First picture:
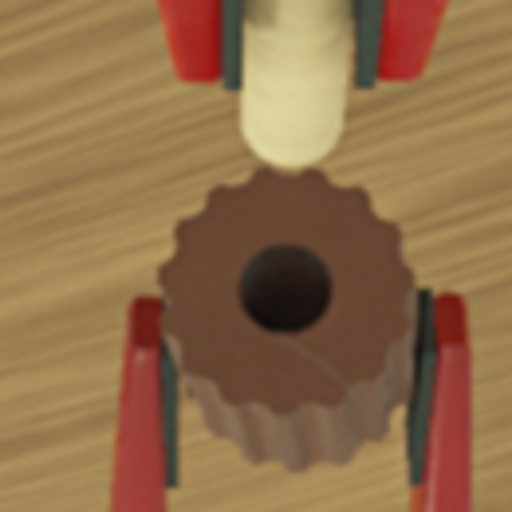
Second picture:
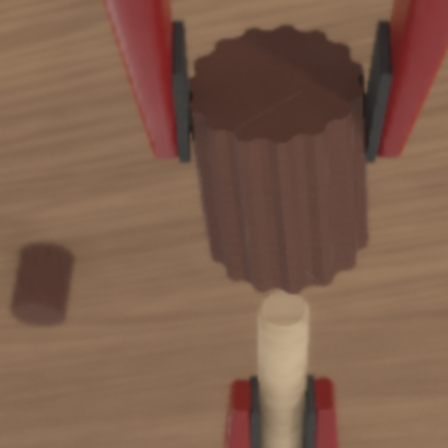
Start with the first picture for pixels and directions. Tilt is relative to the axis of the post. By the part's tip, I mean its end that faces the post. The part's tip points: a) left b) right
a
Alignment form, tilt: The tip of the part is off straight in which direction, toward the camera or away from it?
The tip is off straight by 7° toward the camera.
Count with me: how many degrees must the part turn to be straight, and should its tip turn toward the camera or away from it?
7 degrees, away from the camera.
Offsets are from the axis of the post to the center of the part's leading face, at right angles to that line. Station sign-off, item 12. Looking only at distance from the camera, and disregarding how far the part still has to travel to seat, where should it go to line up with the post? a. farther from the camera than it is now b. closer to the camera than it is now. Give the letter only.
a
